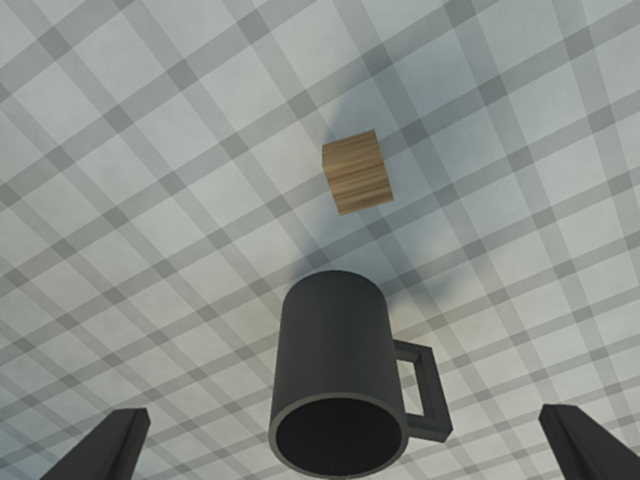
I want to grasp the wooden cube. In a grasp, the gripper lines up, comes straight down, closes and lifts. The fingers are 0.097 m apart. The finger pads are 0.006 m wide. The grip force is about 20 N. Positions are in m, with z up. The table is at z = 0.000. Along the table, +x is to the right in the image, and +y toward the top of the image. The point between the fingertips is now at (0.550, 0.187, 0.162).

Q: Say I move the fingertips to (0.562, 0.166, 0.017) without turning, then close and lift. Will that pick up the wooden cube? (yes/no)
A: no

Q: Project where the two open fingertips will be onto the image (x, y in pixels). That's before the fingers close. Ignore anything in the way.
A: (263, 209) and (446, 206)

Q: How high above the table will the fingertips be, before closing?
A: 0.017 m

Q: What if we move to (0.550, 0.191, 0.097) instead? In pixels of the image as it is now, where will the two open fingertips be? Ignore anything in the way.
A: (202, 253) and (472, 250)
